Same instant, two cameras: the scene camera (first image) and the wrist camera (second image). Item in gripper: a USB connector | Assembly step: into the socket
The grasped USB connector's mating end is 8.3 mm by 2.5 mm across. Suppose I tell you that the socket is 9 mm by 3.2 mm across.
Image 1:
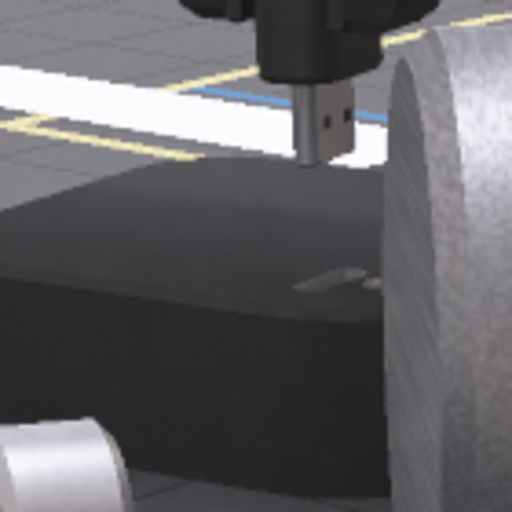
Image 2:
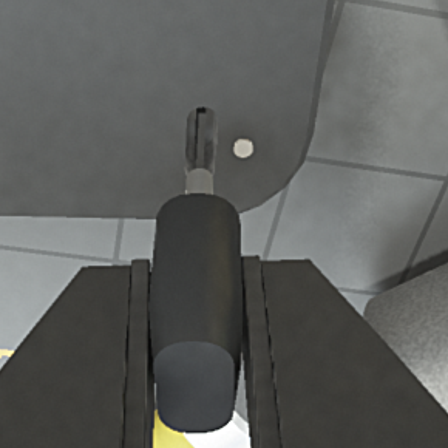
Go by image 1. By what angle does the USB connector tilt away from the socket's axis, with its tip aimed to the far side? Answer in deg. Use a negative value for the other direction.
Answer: -1
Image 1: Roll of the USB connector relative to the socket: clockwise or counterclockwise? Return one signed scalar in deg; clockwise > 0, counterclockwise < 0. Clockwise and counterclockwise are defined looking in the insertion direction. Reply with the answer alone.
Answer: -4
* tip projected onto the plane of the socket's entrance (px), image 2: [197, 145]
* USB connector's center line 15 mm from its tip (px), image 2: [197, 308]
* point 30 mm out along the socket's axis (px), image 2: [210, 349]
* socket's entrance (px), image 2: [201, 145]
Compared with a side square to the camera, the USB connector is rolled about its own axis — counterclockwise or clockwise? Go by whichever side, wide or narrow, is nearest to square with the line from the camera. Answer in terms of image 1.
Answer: clockwise
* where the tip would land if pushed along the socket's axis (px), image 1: [327, 279]
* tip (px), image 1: [325, 158]
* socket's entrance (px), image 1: [331, 279]
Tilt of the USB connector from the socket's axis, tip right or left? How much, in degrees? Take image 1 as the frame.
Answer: right, 2°
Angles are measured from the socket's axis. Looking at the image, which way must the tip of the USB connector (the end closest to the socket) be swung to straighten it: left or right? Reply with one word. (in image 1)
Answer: left
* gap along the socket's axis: 10 mm
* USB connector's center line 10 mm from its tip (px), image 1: [319, 36]
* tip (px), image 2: [200, 203]
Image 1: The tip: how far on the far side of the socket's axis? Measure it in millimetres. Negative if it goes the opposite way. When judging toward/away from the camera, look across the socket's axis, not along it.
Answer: 0
